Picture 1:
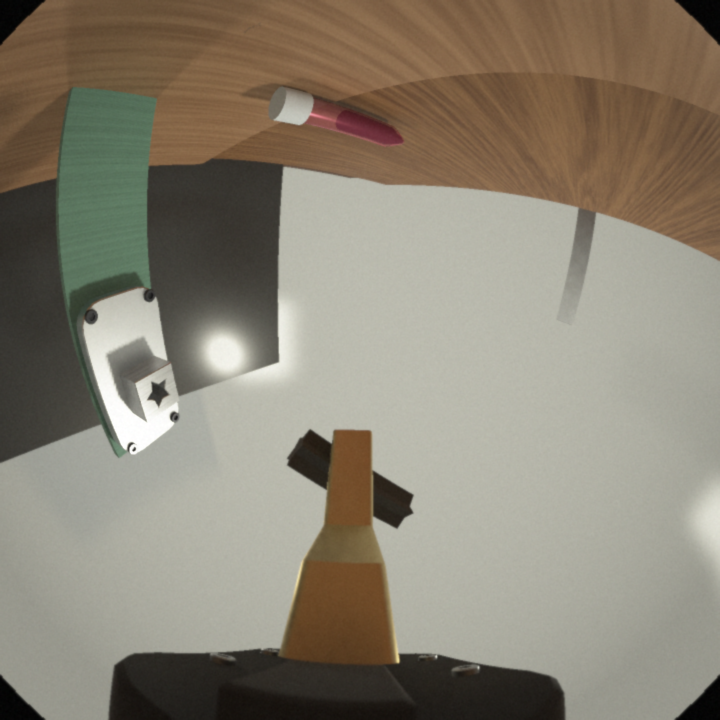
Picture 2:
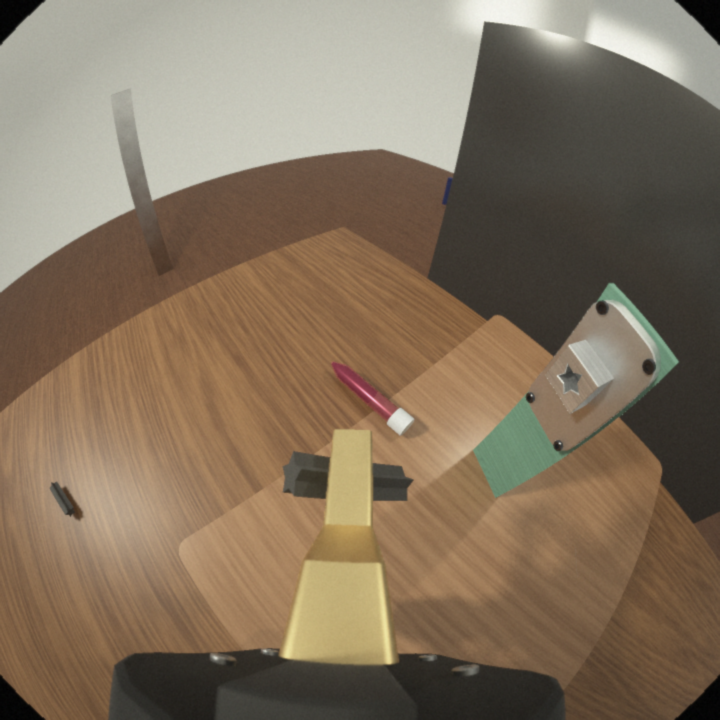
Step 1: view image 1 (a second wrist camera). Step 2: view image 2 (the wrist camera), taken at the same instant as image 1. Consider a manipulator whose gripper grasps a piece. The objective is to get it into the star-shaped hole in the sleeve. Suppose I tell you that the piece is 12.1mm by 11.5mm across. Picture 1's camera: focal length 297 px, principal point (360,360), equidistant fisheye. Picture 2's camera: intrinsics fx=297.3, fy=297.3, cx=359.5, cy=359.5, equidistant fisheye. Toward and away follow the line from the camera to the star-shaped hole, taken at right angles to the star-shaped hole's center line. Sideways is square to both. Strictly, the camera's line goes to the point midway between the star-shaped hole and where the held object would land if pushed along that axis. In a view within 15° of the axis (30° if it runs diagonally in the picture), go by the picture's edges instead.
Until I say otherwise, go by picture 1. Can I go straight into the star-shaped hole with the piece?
No. Tilt the piece's tail end 14° up in the image and 31° closer to the camera, pivoting on its tip. Twist it 13° clockwise, as seen from its tail end. Move the piece 2 mm down in the image and 18 mm farther from the camera. Then slide it straight in.
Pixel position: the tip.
(296,447)
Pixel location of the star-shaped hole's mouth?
(158,392)
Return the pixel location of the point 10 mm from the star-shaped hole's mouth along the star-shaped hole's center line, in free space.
(170,399)
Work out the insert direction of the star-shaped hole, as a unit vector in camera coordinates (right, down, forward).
[-0.94, -0.22, 0.26]
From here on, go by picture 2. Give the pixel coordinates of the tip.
(400,484)
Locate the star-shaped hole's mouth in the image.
(569,380)
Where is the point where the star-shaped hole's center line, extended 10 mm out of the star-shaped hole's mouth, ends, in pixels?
(556,386)
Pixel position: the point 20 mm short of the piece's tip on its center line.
(350,481)
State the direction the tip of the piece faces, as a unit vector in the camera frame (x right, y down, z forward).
[0.80, 0.30, 0.53]
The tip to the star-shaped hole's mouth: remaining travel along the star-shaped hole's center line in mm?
83 mm
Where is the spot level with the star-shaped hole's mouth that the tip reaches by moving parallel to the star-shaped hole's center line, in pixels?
(563,416)
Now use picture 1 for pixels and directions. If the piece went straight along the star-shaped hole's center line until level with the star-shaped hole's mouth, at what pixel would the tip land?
(134,374)
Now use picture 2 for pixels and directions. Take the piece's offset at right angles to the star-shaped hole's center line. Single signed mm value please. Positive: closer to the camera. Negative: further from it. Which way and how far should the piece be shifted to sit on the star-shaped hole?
11
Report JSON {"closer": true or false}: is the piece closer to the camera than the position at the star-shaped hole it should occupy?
{"closer": false}
